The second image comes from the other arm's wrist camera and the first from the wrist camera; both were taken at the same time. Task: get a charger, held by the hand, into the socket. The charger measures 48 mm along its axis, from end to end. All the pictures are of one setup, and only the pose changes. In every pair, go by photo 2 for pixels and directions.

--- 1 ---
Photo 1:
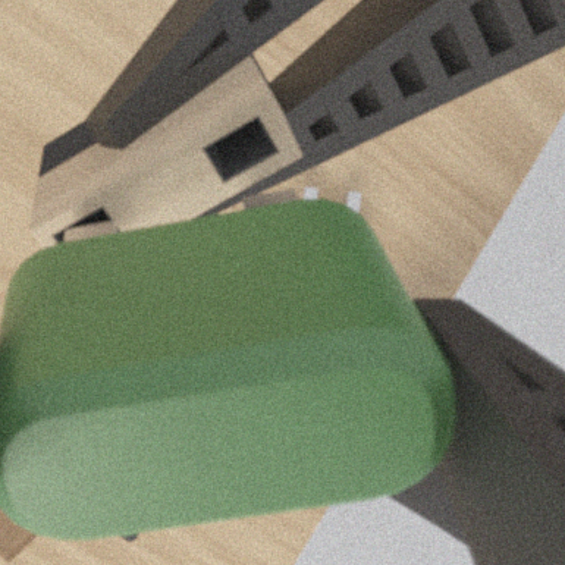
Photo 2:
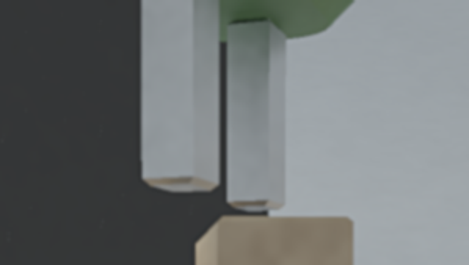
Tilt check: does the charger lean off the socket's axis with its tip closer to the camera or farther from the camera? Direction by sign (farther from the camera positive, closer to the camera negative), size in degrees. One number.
0.1
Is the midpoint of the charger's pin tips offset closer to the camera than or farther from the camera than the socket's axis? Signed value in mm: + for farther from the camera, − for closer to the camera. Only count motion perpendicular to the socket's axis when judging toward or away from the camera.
-0.7
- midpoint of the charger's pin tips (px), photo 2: (223, 199)
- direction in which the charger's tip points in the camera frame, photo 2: [0.00, 1.00, 0.07]

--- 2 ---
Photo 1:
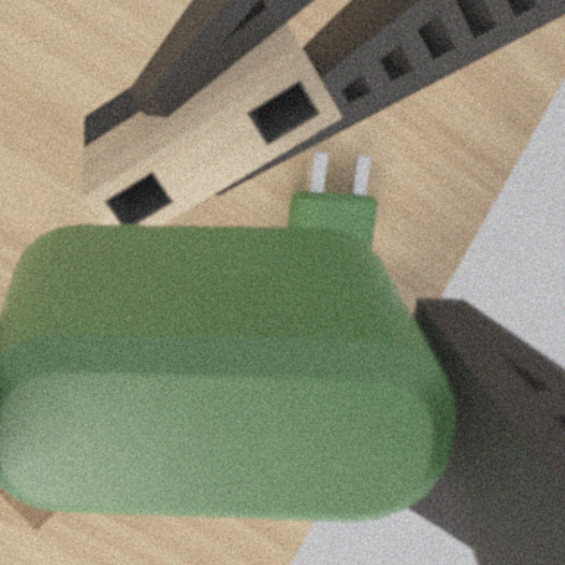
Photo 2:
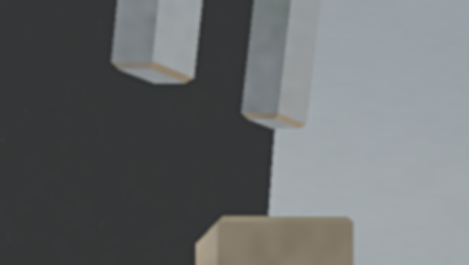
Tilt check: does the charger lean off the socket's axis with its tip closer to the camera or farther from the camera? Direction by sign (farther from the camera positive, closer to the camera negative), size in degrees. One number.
0.2
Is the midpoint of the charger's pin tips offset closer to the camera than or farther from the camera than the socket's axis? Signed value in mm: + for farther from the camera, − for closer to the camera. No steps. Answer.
5.6
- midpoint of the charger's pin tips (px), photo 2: (218, 102)
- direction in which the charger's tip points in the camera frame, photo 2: [-0.11, 0.99, 0.08]

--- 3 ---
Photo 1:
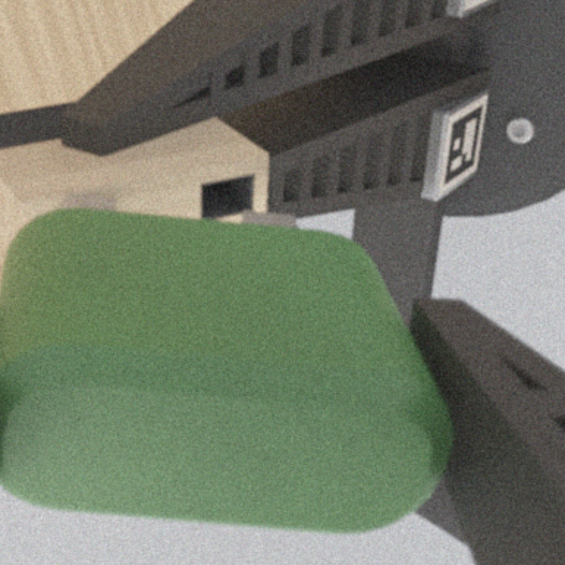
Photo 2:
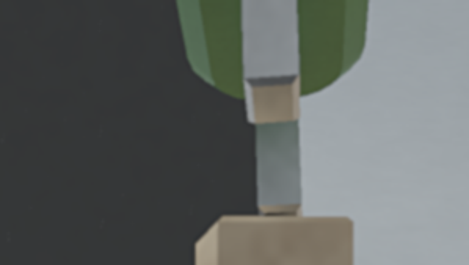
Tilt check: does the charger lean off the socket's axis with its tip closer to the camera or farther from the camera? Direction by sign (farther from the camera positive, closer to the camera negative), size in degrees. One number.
-20.2
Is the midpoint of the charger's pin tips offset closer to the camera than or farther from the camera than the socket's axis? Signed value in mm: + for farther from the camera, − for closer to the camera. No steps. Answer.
-1.5
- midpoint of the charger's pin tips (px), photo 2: (277, 170)
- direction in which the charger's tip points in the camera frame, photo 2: [0.00, 0.96, -0.28]

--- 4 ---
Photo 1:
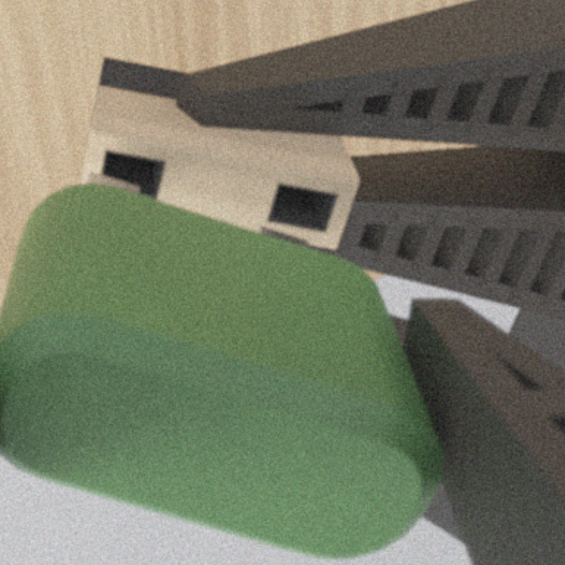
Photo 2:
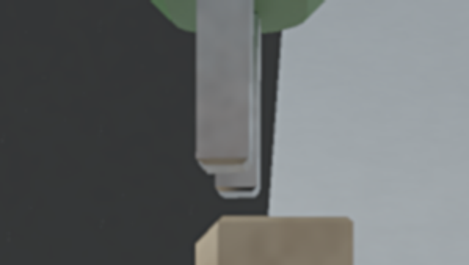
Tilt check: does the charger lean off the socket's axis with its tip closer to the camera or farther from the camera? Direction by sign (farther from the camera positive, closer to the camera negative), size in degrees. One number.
0.0
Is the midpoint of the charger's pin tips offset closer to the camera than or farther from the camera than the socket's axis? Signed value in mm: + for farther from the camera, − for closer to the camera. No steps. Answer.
2.3
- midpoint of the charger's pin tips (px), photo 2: (232, 183)
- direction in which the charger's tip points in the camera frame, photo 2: [0.00, 1.00, 0.07]
